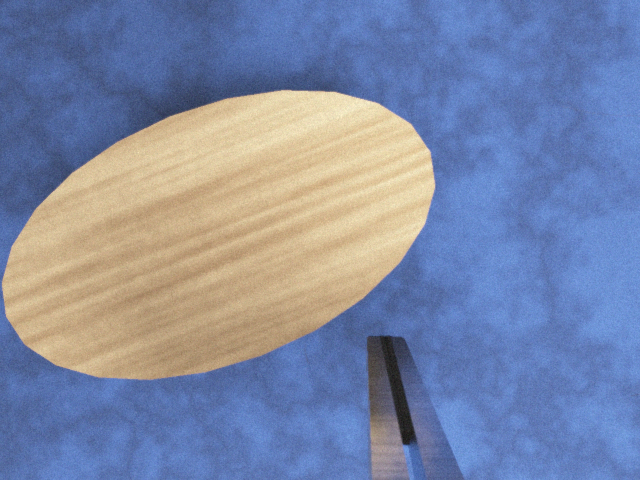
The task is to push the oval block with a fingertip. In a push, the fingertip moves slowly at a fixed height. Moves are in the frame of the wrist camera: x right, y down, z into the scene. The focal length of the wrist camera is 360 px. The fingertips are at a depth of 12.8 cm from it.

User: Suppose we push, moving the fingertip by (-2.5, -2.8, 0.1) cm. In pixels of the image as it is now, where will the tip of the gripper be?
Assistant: (315, 262)

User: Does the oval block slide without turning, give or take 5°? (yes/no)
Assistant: no
